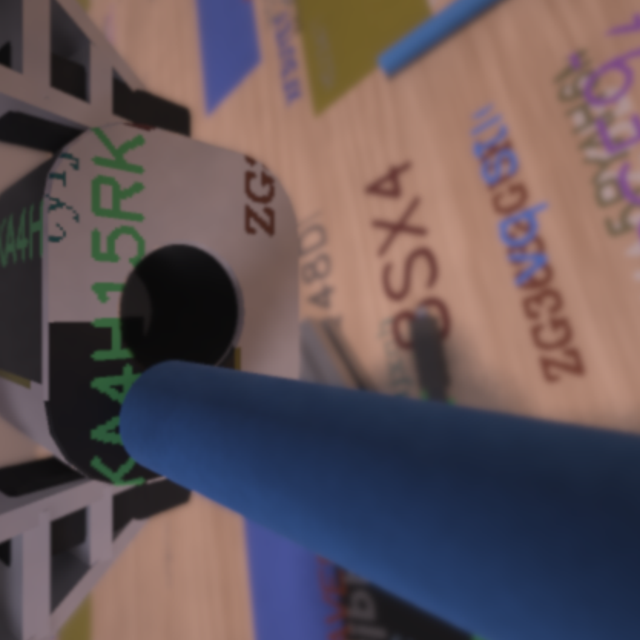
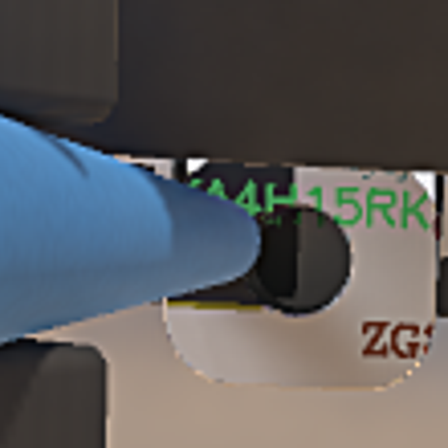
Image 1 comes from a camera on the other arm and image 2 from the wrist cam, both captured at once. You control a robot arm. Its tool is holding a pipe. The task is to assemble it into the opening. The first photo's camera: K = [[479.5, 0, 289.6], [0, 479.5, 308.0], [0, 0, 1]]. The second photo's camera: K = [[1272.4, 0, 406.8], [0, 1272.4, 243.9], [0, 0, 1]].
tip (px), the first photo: (171, 414)
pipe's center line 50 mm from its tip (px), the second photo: (147, 237)
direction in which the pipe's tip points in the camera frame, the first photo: [-0.69, 0.00, 0.72]

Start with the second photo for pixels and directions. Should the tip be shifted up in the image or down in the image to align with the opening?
down

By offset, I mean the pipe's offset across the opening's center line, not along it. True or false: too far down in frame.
False
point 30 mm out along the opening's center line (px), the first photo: (524, 315)
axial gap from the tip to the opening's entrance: 0.2 mm
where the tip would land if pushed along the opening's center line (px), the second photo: (218, 240)
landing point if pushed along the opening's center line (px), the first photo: (170, 414)
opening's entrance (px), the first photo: (187, 312)

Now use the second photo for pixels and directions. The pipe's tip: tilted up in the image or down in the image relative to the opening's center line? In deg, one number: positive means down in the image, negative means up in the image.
0
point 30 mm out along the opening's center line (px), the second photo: (283, 262)
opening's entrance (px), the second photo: (296, 260)

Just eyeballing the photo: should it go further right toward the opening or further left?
It should go further right.

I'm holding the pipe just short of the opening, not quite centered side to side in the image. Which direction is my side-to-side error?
Leftward.
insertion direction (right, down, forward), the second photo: [-0.04, 0.01, 1.00]
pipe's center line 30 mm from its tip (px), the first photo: (514, 523)
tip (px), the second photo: (218, 240)
